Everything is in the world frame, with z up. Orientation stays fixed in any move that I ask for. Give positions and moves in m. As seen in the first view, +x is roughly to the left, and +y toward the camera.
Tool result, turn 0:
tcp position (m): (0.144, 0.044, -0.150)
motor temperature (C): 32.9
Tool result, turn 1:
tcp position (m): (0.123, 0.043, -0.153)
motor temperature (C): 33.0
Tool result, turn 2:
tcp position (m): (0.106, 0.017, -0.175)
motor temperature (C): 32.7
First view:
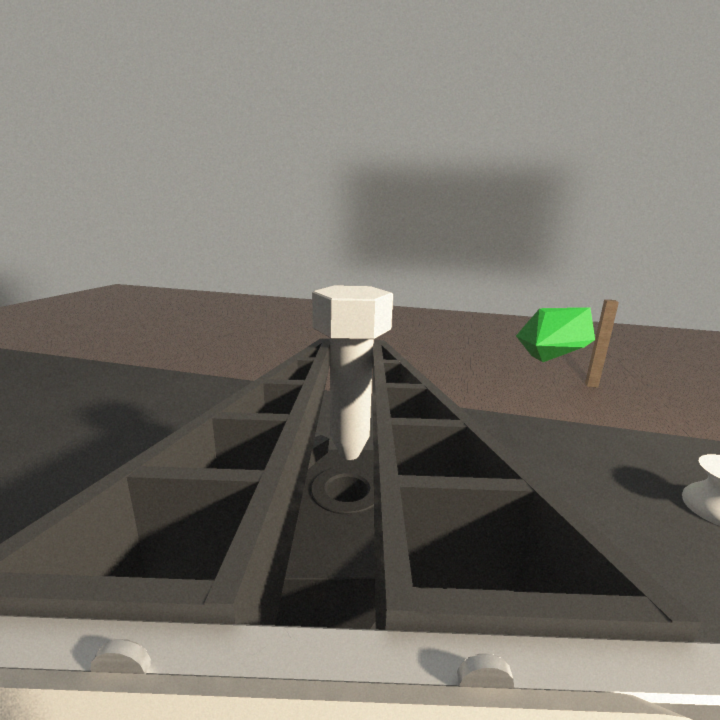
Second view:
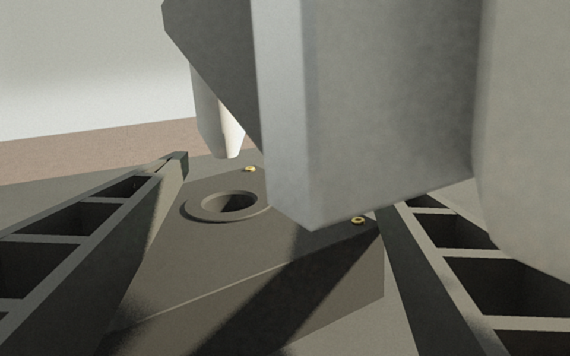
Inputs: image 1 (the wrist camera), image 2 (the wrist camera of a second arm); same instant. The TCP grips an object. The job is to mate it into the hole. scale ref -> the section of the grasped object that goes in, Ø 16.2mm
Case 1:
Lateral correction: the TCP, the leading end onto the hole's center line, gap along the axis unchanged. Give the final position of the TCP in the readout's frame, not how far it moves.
(0.107, 0.017, -0.175)
